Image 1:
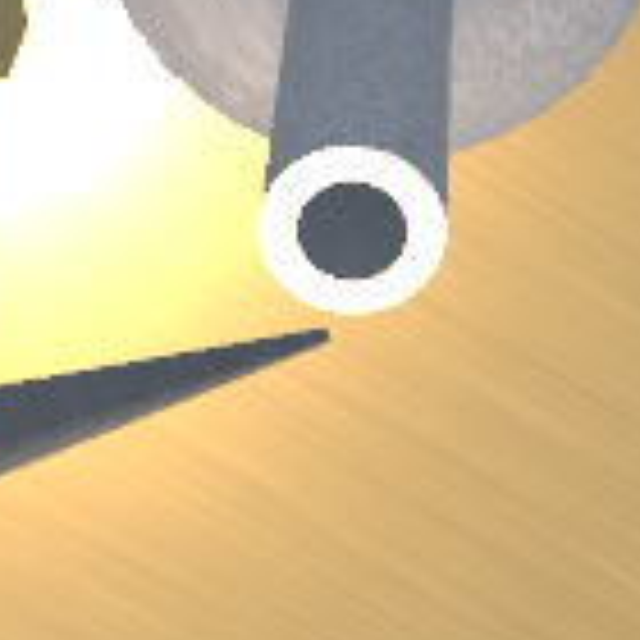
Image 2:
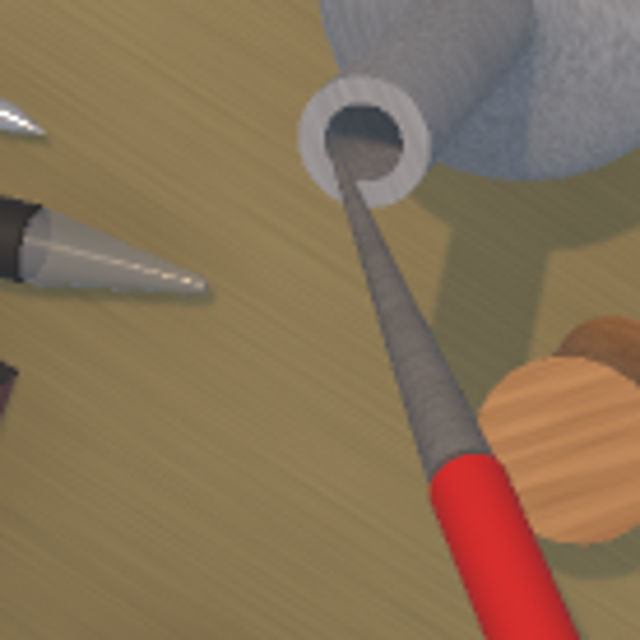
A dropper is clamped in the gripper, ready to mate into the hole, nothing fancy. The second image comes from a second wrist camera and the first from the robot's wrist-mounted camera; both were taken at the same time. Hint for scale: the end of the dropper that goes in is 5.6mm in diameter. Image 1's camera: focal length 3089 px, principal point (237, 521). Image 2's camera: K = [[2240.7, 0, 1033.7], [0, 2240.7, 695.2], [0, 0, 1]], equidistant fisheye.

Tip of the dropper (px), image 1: (322, 336)
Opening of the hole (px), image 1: (351, 231)
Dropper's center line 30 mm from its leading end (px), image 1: (75, 407)
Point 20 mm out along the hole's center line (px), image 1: (340, 375)
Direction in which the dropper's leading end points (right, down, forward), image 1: [0.51, -0.19, 0.84]
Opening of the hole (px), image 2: (363, 142)
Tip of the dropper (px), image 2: (338, 164)
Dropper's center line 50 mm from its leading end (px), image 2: (486, 529)
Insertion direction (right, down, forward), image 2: [0.02, -0.53, 0.85]
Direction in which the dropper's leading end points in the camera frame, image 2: [-0.43, -0.70, 0.56]
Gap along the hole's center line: 11.8 mm
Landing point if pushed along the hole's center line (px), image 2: (376, 124)
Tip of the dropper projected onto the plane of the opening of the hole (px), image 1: (329, 253)
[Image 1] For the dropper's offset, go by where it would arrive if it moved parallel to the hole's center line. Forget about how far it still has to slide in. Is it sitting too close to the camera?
No
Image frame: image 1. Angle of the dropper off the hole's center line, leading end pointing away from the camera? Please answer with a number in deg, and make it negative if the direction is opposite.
18.0
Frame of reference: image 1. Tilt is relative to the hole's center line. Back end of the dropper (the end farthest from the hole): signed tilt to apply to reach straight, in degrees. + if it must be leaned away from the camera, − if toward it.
18.0°
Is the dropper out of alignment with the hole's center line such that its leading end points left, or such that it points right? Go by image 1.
Right
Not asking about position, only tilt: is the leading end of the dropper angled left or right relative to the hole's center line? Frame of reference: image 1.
Right
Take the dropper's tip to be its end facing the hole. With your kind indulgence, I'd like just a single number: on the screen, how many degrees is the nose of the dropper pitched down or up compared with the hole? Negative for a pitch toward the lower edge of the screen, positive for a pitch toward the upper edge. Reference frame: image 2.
+17.5°
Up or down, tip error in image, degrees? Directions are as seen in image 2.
Up 17.5°
